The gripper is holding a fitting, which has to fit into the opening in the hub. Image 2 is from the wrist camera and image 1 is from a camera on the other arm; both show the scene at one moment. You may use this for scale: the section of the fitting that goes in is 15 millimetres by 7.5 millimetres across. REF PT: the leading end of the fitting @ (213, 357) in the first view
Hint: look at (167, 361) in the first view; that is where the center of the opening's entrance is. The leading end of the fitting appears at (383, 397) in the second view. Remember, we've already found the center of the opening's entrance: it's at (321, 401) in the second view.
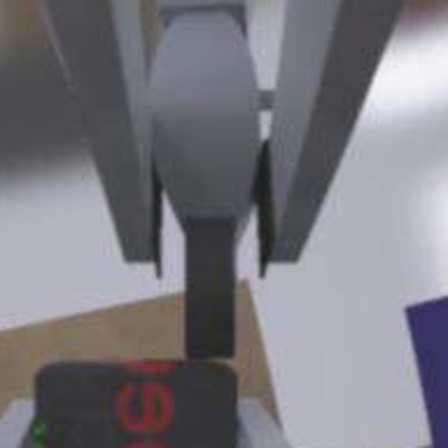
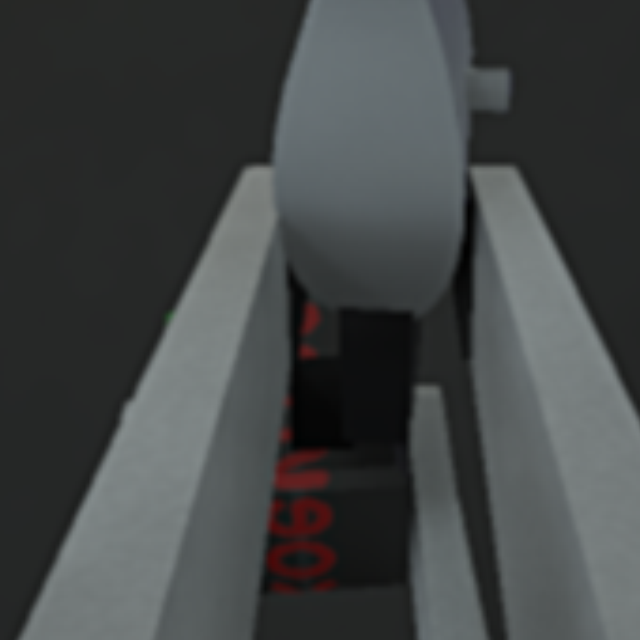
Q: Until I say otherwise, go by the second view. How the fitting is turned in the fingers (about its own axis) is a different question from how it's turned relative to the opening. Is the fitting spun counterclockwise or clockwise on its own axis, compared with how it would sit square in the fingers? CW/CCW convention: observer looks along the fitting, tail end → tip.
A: clockwise
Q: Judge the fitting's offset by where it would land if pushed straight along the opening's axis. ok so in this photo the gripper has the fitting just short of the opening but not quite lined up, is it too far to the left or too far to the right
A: too far to the right
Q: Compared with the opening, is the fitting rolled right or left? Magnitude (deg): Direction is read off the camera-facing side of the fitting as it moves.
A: 11° left
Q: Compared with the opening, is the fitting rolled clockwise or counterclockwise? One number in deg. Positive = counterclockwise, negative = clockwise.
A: -11
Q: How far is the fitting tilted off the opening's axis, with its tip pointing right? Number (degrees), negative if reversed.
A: 0
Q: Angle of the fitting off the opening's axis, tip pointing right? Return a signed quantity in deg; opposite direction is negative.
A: 0
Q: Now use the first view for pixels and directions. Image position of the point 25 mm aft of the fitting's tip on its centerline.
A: (211, 201)
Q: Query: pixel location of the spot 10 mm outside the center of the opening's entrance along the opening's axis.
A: (167, 297)
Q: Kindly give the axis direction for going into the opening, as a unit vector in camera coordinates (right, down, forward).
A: [0.01, 1.00, 0.04]
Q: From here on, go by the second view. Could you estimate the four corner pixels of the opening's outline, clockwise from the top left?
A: (287, 357), (350, 354), (359, 449), (290, 453)
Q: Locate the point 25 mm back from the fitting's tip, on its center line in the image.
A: (382, 229)
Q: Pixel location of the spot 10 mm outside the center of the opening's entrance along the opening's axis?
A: (318, 340)
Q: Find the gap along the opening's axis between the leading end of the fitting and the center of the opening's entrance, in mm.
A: 0
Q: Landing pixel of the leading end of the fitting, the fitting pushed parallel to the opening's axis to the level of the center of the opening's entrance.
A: (383, 400)
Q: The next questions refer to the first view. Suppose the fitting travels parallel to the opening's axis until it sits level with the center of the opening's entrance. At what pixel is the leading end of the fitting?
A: (213, 361)
